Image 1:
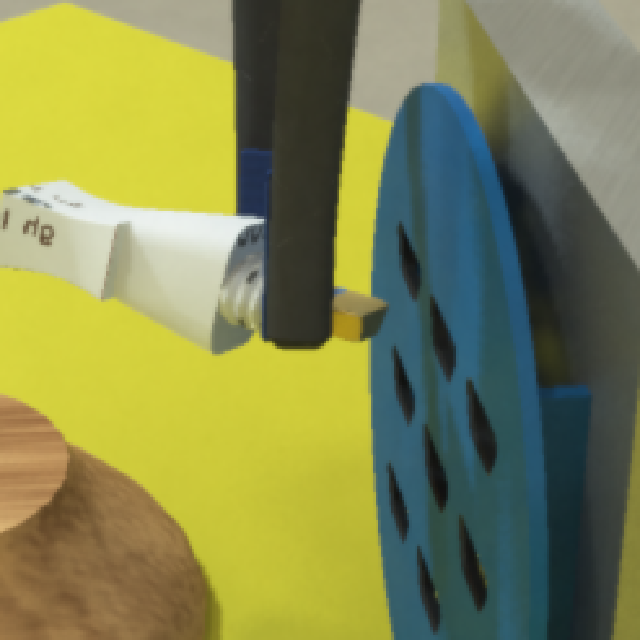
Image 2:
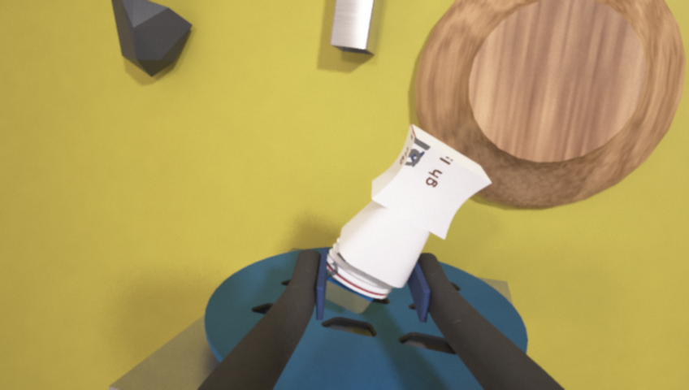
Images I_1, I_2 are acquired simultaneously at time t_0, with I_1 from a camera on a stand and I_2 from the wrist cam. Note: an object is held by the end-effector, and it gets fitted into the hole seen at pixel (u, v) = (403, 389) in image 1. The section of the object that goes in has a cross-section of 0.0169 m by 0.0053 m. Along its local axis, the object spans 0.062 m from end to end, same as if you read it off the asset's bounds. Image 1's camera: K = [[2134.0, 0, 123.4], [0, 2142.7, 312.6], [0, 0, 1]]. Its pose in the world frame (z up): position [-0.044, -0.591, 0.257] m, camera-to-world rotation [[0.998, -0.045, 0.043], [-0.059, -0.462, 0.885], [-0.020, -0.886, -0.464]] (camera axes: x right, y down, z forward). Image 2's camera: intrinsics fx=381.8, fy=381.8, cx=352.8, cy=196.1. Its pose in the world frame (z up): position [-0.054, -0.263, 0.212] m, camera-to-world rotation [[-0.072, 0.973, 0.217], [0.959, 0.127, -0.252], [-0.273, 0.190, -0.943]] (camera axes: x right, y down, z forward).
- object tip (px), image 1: (372, 324)
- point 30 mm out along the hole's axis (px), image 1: (235, 398)
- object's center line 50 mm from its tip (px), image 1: (91, 241)
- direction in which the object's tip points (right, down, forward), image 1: [0.90, 0.27, -0.35]
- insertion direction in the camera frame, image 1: [1.00, -0.05, 0.06]
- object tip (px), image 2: (339, 300)
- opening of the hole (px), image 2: (434, 308)
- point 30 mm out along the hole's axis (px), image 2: (442, 236)
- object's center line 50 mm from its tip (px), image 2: (424, 186)
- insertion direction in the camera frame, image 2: [-0.06, 0.98, 0.21]
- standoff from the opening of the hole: 12.0 mm
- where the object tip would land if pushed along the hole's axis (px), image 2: (337, 331)
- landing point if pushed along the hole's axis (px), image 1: (447, 320)
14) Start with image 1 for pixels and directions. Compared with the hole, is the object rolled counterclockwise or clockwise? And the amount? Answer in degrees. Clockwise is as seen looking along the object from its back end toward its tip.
counterclockwise, 17°
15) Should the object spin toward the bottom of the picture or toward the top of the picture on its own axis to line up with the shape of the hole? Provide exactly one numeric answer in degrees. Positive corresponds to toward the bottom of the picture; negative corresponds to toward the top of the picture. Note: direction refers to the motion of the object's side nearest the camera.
17
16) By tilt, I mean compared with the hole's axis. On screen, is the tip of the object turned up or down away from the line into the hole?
down
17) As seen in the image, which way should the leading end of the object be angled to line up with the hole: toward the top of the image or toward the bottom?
top
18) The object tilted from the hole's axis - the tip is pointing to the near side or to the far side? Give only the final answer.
near side
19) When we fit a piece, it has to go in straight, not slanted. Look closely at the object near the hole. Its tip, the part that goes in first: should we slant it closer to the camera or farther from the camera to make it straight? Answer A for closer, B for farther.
B
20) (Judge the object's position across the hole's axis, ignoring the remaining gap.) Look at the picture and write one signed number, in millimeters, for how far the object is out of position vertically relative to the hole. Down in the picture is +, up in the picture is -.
-11.1 mm
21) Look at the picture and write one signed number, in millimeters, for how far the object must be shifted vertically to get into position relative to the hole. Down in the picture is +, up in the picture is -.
+11.1 mm
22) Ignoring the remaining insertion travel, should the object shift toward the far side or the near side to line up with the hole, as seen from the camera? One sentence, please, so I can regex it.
It should shift toward the far side.
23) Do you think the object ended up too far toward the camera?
Yes
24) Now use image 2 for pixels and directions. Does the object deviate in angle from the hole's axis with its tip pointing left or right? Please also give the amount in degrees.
left, 29°
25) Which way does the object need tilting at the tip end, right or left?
Right
